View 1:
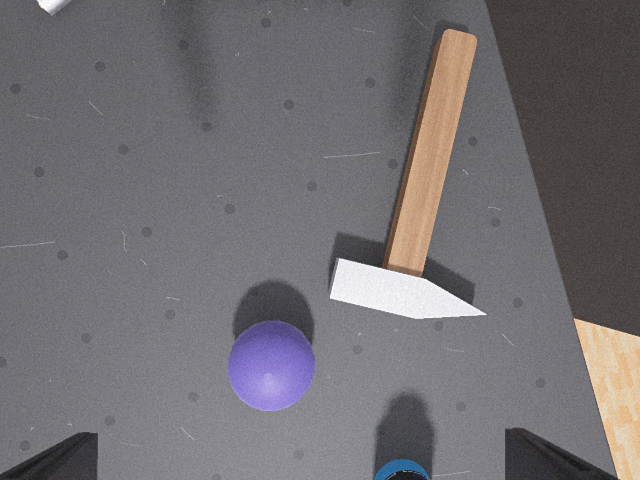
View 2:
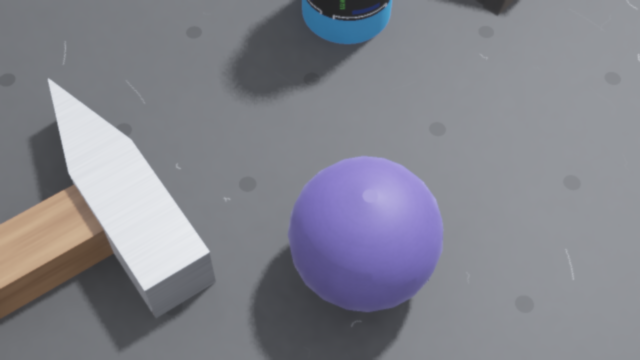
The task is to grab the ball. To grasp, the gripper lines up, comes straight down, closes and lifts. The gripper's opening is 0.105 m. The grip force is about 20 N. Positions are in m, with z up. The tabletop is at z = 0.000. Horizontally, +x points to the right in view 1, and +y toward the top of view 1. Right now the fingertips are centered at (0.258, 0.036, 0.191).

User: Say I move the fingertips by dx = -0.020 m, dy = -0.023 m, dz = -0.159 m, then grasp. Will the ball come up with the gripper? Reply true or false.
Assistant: true

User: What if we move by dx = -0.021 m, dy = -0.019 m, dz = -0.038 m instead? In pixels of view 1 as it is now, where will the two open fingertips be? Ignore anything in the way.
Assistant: (85, 468) and (397, 464)

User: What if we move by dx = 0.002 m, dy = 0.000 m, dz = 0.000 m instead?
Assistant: (107, 468) and (512, 463)

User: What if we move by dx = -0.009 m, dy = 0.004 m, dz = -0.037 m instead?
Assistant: (119, 402) and (430, 399)

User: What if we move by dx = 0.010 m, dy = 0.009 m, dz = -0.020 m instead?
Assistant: (161, 402) and (507, 400)
